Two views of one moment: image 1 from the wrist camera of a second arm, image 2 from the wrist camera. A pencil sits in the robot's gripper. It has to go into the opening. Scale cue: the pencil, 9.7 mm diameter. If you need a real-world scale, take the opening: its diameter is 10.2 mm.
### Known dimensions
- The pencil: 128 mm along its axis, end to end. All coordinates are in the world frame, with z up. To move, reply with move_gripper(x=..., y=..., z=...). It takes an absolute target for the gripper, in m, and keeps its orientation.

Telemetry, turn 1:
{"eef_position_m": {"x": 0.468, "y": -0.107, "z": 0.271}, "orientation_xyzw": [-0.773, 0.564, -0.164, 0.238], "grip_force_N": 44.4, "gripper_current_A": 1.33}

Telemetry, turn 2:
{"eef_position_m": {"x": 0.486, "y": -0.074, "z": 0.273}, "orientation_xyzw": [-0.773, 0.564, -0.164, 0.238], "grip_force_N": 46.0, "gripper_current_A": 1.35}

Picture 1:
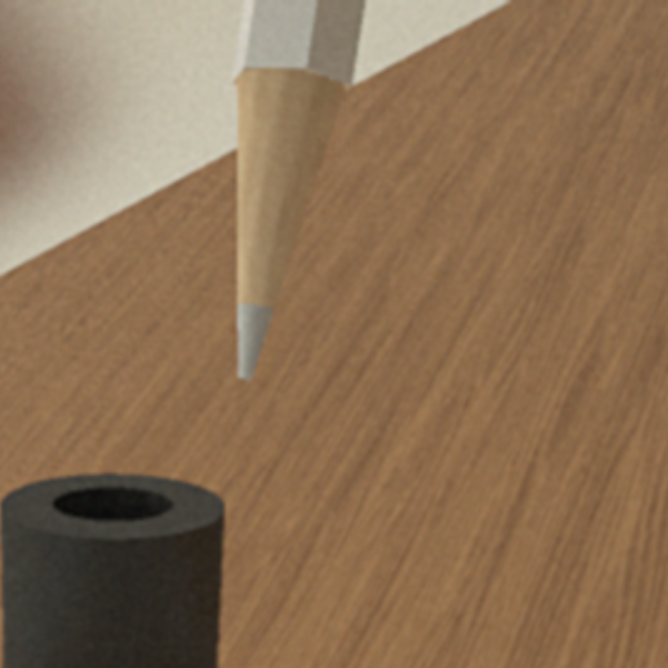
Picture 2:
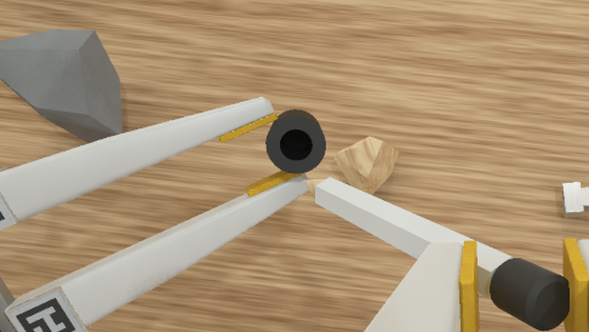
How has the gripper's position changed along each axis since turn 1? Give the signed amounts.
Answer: {"x": 0.018, "y": 0.033, "z": 0.002}
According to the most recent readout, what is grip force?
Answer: 46.0 N
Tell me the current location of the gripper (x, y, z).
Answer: {"x": 0.486, "y": -0.074, "z": 0.273}
